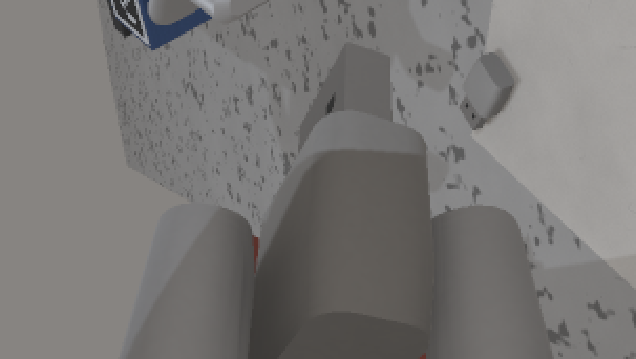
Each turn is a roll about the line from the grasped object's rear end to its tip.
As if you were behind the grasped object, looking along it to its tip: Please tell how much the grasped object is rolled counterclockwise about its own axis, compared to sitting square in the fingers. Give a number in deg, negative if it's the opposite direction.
-22

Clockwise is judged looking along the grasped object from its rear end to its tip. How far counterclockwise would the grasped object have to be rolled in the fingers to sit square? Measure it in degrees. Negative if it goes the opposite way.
22
